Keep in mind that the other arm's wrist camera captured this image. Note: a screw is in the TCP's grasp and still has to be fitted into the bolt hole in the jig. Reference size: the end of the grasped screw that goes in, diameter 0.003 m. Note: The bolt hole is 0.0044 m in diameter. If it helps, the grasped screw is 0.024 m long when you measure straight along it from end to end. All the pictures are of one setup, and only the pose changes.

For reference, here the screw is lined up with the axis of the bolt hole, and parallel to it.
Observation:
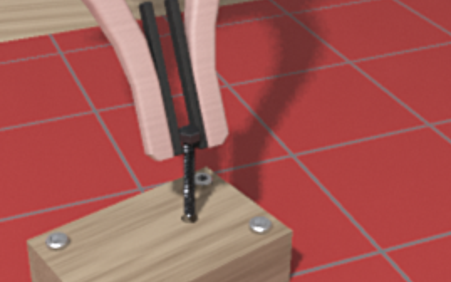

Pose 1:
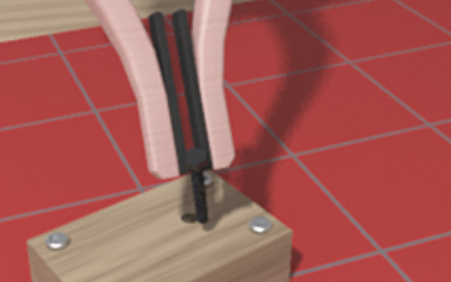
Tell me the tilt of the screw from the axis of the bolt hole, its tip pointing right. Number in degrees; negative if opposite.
4.3
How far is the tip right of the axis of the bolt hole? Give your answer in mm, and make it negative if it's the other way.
3
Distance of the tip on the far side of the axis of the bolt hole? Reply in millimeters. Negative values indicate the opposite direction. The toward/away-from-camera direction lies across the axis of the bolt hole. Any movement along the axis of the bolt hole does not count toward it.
-7
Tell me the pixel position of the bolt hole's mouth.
(189,218)
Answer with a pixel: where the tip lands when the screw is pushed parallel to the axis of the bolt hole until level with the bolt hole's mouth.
(202,235)
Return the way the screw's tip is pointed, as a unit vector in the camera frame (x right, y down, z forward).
[0.12, 0.67, 0.73]

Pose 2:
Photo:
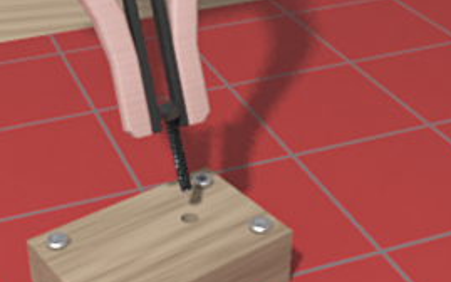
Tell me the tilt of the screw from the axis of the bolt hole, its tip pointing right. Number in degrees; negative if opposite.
10.0
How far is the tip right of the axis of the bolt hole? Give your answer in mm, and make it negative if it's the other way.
-1
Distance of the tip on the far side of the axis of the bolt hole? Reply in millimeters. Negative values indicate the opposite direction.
1
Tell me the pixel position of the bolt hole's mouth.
(189,218)
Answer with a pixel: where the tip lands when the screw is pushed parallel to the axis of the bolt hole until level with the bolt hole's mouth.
(186,215)
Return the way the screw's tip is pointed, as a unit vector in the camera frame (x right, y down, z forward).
[0.20, 0.84, 0.51]

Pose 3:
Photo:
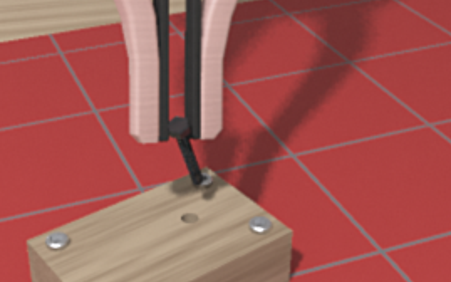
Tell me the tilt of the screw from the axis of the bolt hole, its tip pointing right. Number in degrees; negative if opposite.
11.2
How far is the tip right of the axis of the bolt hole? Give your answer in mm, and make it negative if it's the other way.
2
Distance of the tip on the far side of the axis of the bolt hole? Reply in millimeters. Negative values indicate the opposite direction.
3
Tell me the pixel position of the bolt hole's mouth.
(189,218)
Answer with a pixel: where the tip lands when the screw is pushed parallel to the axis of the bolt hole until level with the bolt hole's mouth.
(198,212)
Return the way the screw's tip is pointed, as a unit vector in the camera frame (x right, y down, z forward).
[0.24, 0.59, 0.77]
